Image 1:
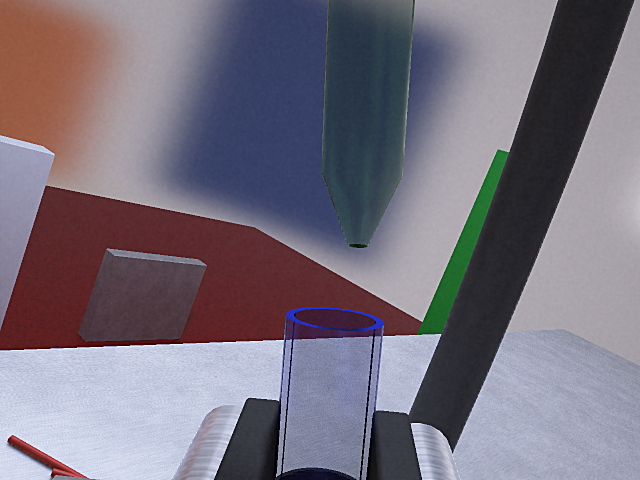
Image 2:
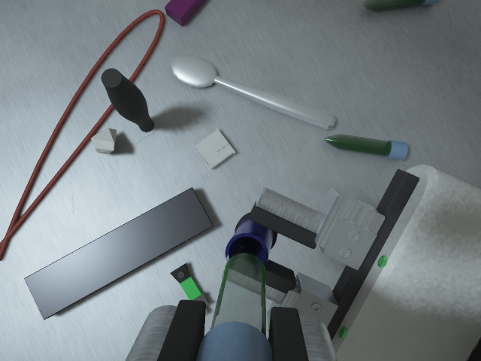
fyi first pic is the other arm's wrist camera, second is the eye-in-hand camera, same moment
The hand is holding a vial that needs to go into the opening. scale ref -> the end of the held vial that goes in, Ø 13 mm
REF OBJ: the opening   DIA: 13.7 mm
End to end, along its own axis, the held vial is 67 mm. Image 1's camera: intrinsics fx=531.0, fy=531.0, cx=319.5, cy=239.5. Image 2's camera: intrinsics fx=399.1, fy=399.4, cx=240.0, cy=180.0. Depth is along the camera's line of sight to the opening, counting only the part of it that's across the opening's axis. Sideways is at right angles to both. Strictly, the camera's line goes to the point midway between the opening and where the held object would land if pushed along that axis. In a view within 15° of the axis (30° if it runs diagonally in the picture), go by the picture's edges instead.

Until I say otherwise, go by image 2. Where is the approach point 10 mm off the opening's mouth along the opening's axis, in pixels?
(242, 262)
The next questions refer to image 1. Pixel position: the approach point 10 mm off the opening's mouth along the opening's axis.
(340, 258)
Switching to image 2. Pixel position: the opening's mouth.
(246, 254)
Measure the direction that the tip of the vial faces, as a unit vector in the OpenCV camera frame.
[0.06, -0.19, 0.98]
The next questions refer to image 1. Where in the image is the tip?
(357, 245)
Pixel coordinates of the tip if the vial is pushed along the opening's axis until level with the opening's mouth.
(351, 320)
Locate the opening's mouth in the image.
(334, 318)
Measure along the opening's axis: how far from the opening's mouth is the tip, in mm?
12.4 mm
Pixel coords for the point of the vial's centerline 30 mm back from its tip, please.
(368, 53)
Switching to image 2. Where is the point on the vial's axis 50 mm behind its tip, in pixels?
(236, 344)
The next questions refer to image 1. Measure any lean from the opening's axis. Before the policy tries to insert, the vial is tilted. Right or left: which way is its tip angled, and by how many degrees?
Right, 2.1 degrees
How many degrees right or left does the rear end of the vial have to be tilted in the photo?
2.1° right.
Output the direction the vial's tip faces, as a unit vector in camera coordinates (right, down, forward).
[-0.04, 0.98, 0.19]
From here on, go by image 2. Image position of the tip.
(246, 258)
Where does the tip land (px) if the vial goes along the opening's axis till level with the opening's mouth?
(250, 248)
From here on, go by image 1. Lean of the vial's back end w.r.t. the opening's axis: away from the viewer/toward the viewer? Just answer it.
toward
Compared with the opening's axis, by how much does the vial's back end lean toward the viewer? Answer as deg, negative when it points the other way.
6.5
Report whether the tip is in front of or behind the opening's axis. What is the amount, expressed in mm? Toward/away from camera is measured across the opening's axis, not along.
in front, 0.5 mm
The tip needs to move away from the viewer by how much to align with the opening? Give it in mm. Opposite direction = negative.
0.5
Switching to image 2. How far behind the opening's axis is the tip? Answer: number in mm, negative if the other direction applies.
-2.7
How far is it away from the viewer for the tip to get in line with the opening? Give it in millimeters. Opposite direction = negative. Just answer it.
2.7
